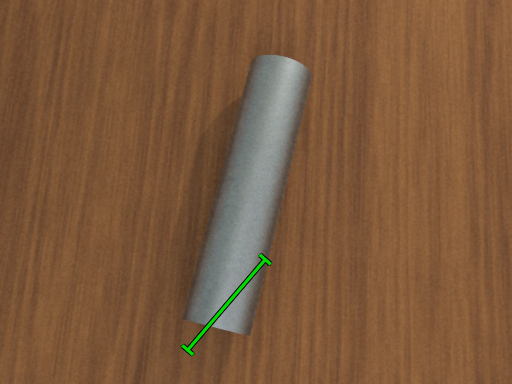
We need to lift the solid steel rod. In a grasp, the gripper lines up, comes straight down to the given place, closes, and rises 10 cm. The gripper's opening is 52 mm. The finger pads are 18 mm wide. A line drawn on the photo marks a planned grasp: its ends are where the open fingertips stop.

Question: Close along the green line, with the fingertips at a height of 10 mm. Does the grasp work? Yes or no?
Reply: No
